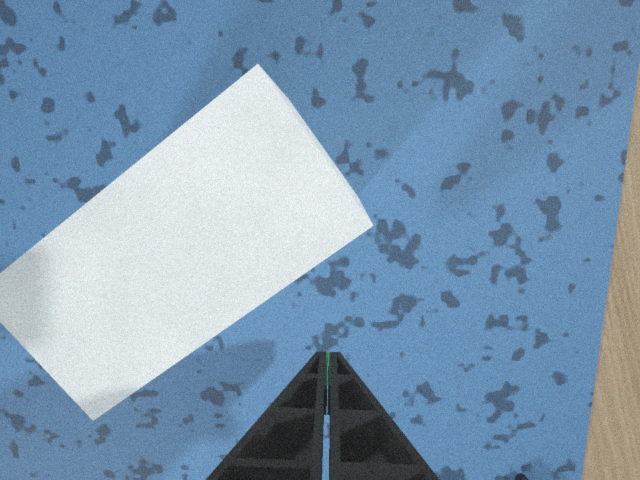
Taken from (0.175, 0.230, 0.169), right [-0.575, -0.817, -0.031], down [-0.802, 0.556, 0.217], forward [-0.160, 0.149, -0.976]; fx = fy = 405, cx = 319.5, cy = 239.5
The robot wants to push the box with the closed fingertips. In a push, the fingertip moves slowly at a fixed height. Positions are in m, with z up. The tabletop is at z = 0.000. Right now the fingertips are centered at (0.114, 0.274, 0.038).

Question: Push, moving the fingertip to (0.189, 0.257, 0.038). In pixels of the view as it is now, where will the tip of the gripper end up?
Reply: (238, 162)

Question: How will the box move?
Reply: It slides, and turns counterclockwise by about 45° (seen from above).
